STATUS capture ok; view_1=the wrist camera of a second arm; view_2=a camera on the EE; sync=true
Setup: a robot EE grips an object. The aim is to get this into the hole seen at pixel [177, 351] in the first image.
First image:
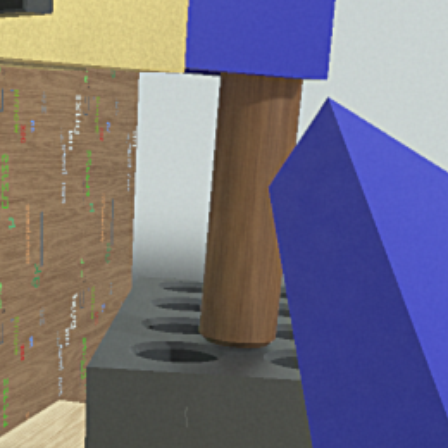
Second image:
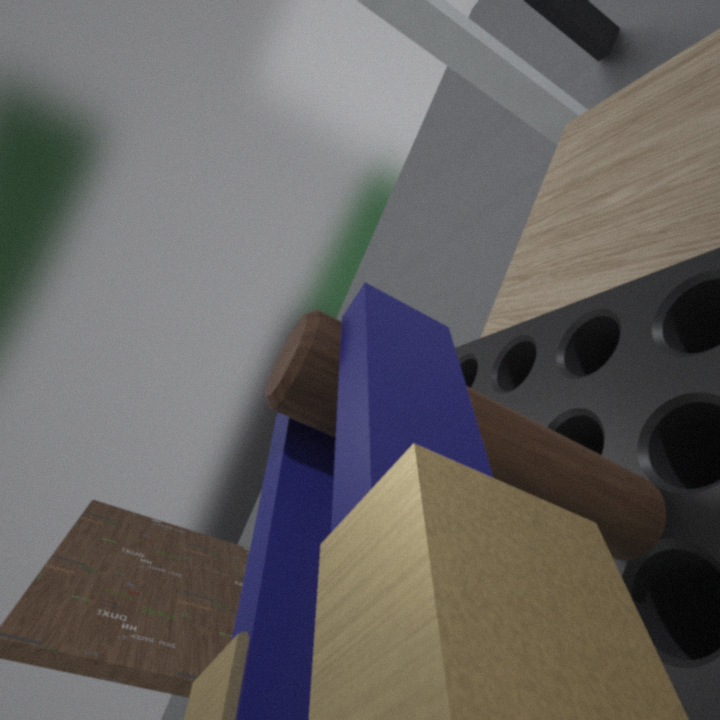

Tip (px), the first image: (236, 340)
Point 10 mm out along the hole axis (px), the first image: (178, 318)
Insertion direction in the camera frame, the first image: [-0.06, 0.95, 0.31]
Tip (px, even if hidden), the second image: (629, 518)
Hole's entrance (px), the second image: (672, 599)
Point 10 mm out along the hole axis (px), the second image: (644, 588)
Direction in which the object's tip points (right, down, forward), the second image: [0.86, 0.43, 0.28]
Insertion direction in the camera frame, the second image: [0.87, 0.41, 0.29]
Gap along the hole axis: 1.6 mm
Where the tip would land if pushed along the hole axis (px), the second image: (633, 520)
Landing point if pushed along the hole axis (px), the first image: (236, 345)
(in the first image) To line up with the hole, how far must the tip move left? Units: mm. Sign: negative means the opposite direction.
18.1
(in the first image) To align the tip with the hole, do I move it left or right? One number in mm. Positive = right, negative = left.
-18.1
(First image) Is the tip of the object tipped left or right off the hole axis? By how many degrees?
Left, 1°
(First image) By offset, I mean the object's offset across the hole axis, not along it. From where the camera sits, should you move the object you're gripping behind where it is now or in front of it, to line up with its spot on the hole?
In front
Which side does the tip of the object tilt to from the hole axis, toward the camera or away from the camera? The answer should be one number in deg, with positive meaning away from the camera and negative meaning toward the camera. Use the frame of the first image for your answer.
0
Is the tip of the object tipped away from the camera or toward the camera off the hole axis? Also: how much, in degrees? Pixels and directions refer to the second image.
Toward, 1°
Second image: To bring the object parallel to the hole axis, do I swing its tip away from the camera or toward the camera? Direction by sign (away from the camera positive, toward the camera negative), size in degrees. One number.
1
